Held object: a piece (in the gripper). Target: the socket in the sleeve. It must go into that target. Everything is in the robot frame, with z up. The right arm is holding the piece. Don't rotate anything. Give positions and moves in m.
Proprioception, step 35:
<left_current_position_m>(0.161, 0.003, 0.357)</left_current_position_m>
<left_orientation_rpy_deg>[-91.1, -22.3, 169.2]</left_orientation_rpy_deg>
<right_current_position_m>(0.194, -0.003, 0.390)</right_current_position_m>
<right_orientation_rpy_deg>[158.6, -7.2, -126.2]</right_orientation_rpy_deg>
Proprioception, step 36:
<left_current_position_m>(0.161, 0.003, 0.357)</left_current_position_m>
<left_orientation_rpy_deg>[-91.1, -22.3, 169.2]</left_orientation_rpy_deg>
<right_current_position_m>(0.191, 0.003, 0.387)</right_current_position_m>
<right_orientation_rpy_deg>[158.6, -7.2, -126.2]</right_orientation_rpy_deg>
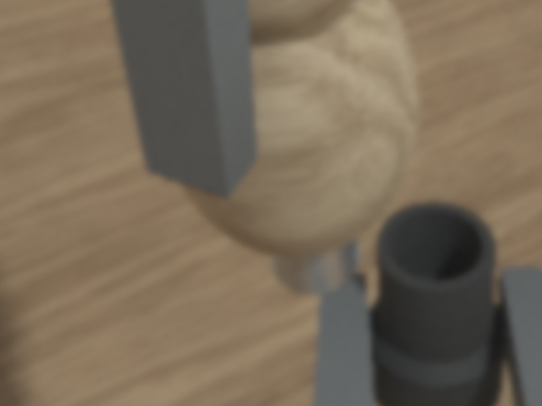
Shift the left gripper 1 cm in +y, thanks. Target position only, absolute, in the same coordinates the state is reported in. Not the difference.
(0.161, 0.013, 0.357)
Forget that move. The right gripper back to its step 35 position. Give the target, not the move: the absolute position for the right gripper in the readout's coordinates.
(0.194, -0.003, 0.390)
